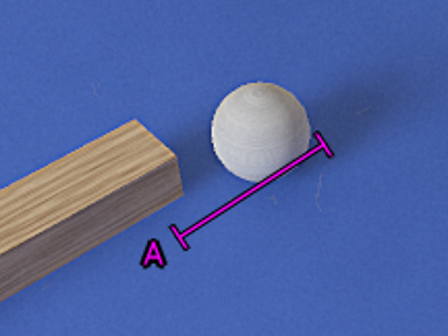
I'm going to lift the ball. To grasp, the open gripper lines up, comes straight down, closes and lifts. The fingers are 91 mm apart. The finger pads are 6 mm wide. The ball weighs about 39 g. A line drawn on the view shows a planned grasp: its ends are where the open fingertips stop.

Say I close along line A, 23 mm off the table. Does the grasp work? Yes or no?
No
